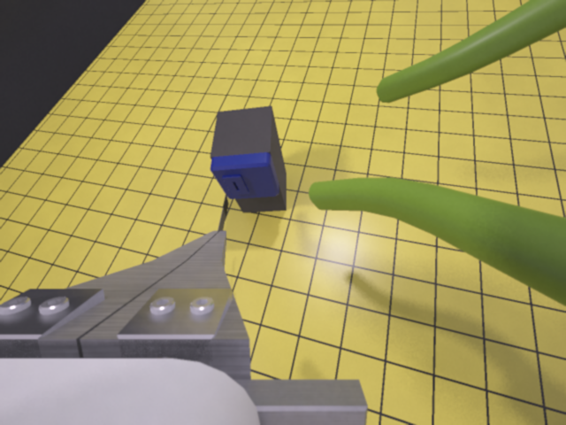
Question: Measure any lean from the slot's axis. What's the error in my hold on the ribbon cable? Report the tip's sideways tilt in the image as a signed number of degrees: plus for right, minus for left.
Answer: 4°
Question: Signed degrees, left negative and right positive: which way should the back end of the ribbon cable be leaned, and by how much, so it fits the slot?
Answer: +4°
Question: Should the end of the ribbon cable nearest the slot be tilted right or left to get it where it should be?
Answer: left
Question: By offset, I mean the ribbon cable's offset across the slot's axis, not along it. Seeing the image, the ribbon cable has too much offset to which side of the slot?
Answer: The left
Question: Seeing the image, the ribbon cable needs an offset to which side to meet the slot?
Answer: The right
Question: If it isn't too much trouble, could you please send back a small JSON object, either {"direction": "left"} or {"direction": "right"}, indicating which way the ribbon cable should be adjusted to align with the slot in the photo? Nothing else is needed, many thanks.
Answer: {"direction": "right"}
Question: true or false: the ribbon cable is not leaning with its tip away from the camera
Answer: false
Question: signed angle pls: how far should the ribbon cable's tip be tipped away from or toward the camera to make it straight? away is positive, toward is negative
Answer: -9°
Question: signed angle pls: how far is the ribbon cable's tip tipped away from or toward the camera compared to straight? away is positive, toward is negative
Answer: +9°
